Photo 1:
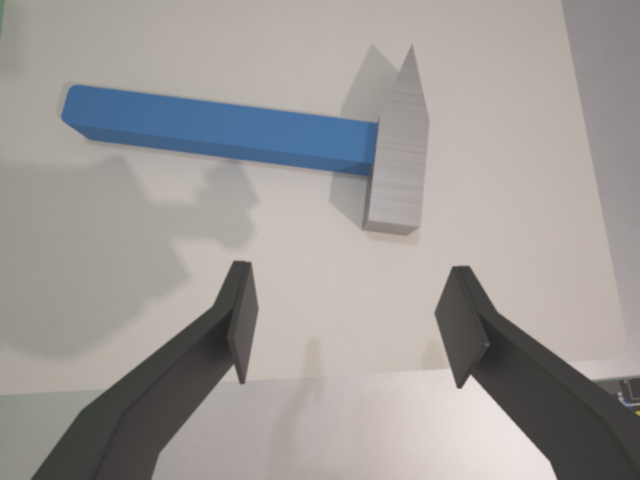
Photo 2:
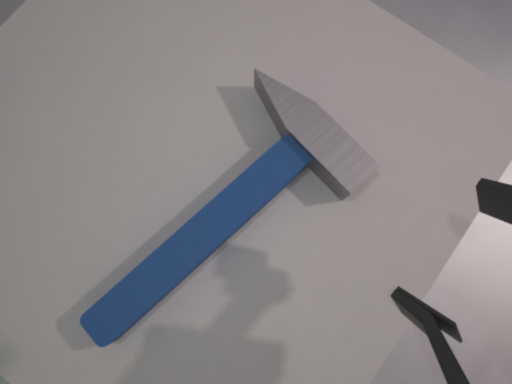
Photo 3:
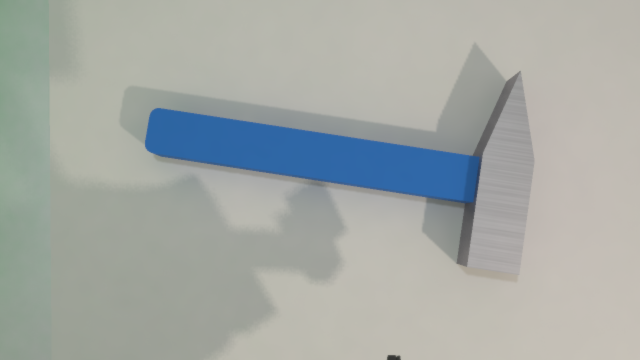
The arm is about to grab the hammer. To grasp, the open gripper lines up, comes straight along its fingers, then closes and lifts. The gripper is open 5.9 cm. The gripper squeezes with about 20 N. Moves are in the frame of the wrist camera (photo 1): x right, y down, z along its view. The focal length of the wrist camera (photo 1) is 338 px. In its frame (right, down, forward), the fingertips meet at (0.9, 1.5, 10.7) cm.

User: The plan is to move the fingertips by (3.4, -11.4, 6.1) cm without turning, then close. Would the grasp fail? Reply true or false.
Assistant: true

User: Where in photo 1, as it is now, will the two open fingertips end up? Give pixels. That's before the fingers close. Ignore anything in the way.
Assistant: (348, 39) and (466, 42)

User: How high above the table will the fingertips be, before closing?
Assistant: 7.3 cm
